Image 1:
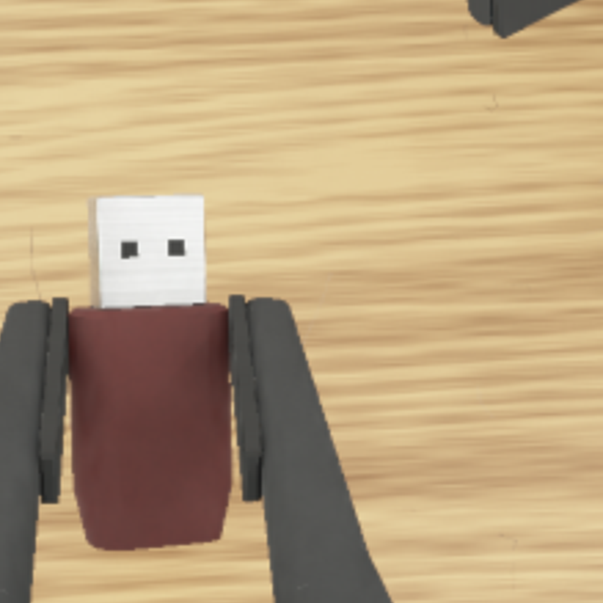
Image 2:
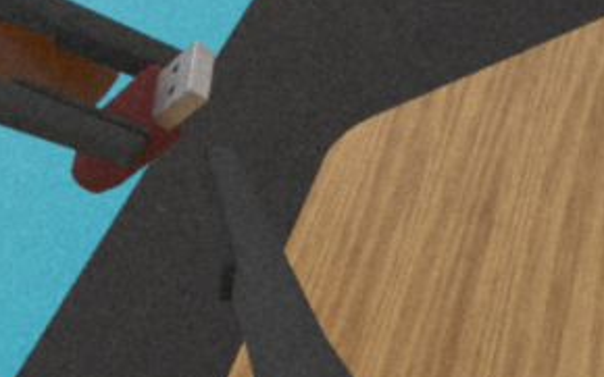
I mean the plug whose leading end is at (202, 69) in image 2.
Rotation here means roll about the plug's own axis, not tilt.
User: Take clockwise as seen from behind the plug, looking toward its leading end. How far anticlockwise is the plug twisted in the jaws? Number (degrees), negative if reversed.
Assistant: -18
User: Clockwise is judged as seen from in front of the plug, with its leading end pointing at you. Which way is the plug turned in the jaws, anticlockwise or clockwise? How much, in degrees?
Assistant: Anticlockwise, 18°
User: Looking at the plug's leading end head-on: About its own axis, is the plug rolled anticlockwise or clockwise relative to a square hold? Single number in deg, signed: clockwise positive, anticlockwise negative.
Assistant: -18
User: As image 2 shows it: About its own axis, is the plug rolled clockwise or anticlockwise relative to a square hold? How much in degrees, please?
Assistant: Anticlockwise, 18°
